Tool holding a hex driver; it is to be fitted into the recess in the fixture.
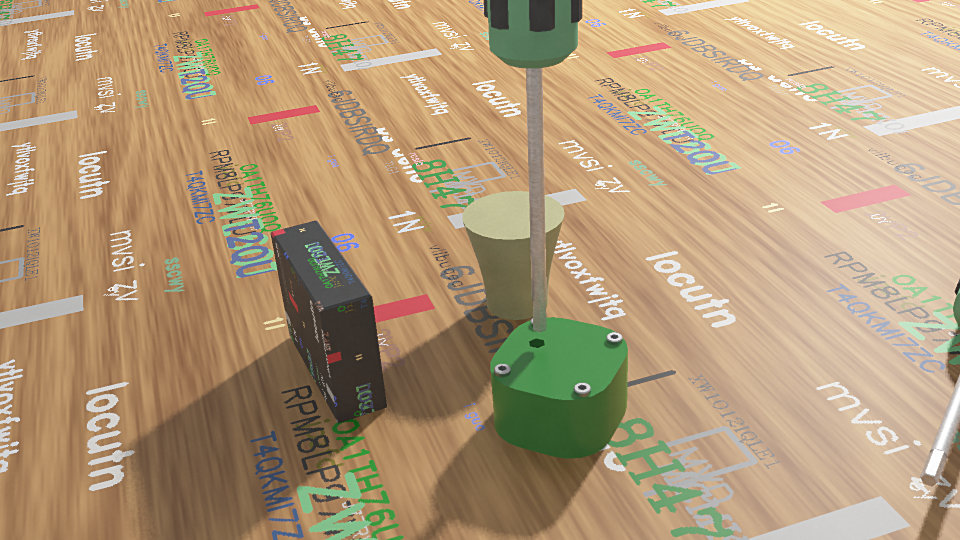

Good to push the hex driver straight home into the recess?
No. Move the hex driver 1 mm left and 1 mm toward the camera. Then guide it straight in.
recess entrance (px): (536, 343)
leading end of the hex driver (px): (539, 329)
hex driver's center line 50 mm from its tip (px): (536, 164)
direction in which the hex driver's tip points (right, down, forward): [0.05, 0.86, 0.50]
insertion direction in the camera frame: [0.06, 0.86, 0.52]
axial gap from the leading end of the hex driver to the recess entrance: 4 mm
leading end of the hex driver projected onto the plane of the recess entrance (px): (540, 342)
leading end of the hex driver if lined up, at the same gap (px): (536, 330)
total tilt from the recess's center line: 1°
